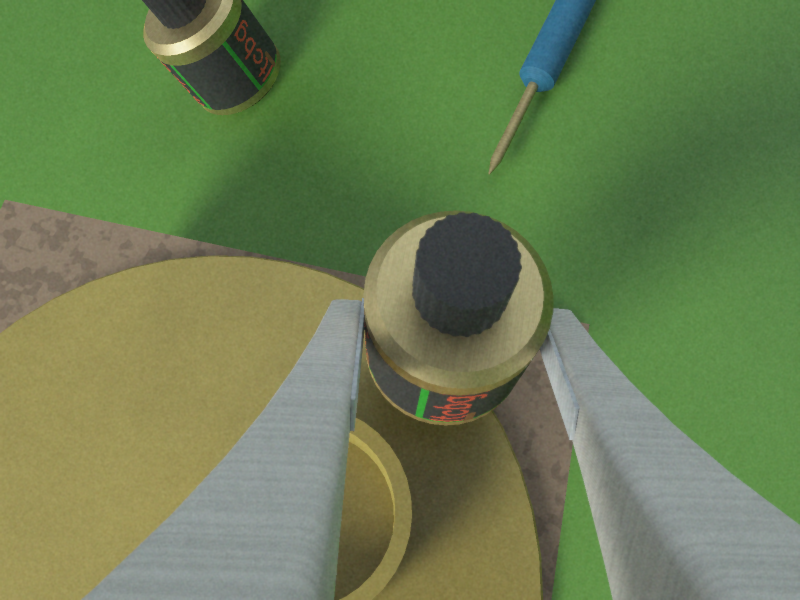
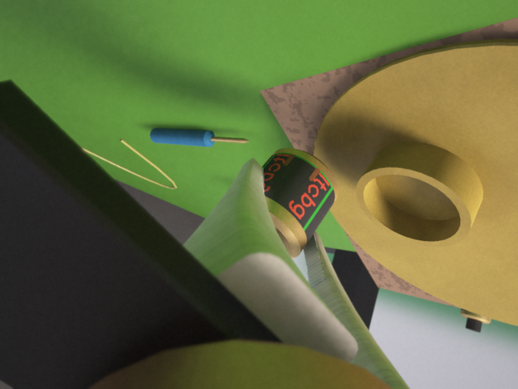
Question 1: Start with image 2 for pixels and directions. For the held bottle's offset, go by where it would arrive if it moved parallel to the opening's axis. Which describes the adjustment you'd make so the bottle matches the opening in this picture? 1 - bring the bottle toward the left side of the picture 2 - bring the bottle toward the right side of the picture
2
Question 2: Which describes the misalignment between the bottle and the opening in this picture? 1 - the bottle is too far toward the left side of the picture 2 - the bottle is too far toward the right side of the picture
1
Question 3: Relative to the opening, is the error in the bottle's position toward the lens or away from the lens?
Away from the lens
